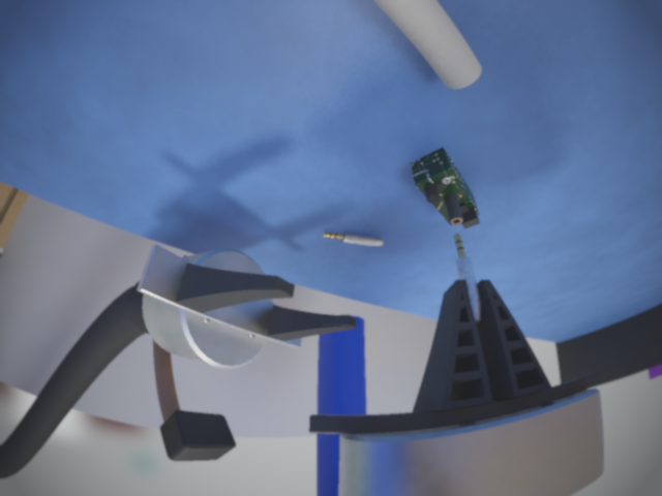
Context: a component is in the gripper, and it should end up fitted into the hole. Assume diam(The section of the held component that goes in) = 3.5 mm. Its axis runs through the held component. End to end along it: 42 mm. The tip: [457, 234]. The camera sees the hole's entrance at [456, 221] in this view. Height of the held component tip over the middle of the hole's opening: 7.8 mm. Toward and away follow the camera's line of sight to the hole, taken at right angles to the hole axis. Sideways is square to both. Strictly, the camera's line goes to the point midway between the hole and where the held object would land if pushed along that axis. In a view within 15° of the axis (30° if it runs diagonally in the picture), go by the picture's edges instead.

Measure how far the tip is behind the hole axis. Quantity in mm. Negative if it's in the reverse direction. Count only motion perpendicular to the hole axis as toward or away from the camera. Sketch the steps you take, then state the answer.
Tip at [457, 234], hole at [456, 221]
Gap along the axis ≈ 7.8 mm
Pushed straight in, it lands at [453, 221]
Its miss has a component of 0.9 px toward the viewer
Scale that way ≈ 1.07 px/mm
Offset = 0.9 / 1.07 = 0.8 mm
Final answer: -0.8
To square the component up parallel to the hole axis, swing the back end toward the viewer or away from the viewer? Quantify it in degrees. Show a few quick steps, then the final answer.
If it were straight, the component would be seen about 61° from end-on
It's seen about 58° from end-on
Its back end leans 61 - 58 = 3° toward the viewer, so its tip points away from the viewer
Final answer: away, 3 deg
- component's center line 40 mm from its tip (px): [474, 316]
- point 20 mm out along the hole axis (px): [465, 258]
